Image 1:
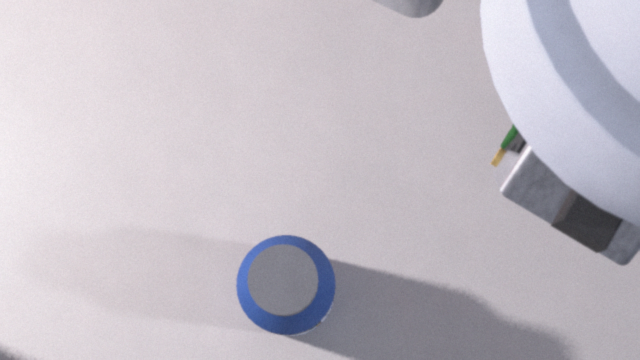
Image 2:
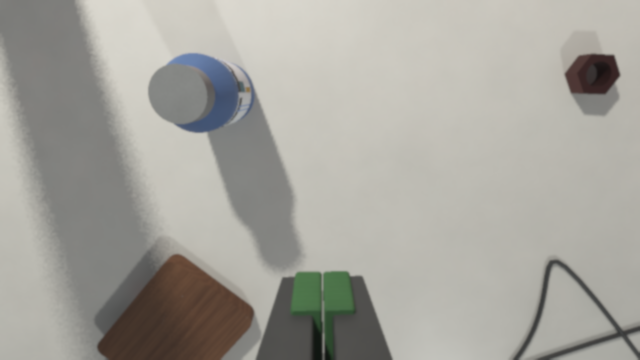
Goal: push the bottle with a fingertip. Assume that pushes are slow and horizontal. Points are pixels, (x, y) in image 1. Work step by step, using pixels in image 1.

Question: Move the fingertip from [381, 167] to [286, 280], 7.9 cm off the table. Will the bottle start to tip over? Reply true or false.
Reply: Center of mass: [288, 287]
The push is 7.9 cm up, and the edge of the base is 2.1 cm past the center of mass.
Tipping takes table friction over about 0.3, and most tables have more.
Answer: true
